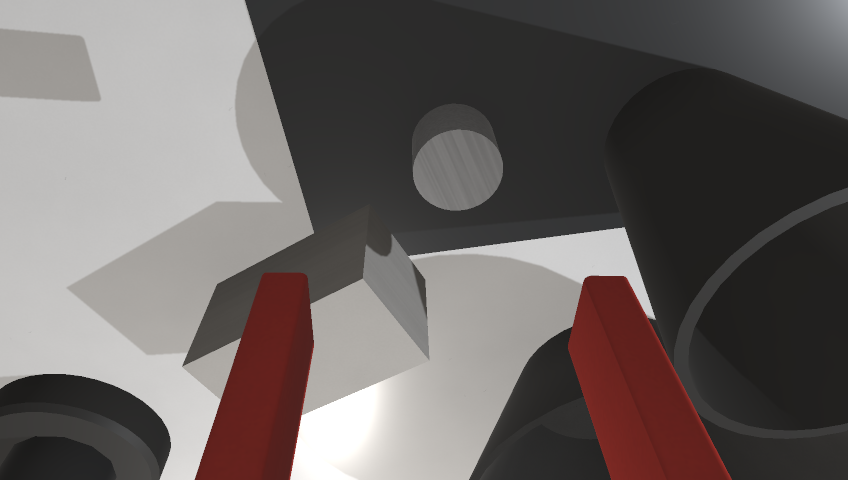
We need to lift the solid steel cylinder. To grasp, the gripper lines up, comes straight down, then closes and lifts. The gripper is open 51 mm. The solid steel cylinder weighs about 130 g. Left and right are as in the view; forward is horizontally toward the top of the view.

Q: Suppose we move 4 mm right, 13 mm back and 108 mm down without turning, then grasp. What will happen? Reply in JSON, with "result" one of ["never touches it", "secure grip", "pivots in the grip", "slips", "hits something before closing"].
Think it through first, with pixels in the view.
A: Open fingertips: (365, 138) and (507, 141)
Their height above the table: 7 mm
Way in: clear.
The fingers overlap it by 16 mm from their tips.
Width at the pads: 30 mm
Once gripped, the pads press on it head-on.
Weight: about 130 g
Center of mass: (455, 156), 4 mm horizontally from the middle of where it's gripped
The pads can hold that.
Answer: {"result": "secure grip"}

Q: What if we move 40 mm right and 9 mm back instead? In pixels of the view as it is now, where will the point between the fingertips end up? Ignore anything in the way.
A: (641, 343)
